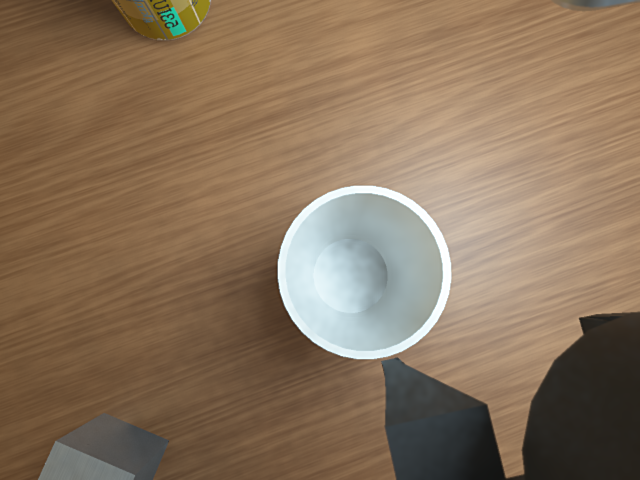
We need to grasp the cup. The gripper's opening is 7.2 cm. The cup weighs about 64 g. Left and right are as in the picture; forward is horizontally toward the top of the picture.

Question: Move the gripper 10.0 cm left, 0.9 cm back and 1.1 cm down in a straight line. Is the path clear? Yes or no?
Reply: Yes
